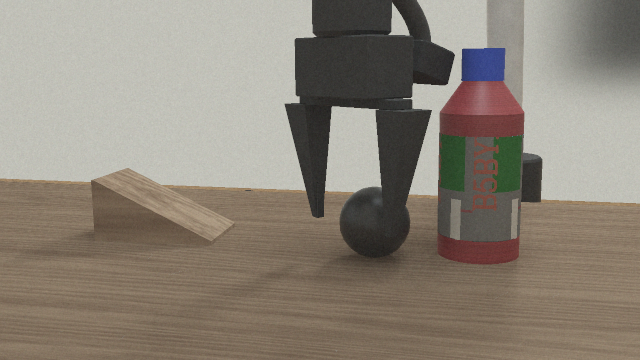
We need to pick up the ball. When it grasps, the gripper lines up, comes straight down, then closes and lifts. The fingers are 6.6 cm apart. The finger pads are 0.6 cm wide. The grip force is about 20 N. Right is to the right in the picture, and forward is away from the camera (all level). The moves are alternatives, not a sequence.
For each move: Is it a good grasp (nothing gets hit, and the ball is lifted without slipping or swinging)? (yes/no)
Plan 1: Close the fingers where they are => no
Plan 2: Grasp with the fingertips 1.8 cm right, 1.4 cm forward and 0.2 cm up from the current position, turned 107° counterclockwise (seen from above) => yes
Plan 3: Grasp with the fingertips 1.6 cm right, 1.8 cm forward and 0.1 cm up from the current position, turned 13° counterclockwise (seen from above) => yes
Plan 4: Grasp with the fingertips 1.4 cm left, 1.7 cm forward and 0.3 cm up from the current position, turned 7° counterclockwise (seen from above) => no
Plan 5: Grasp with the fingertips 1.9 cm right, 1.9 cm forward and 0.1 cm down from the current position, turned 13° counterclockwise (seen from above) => yes
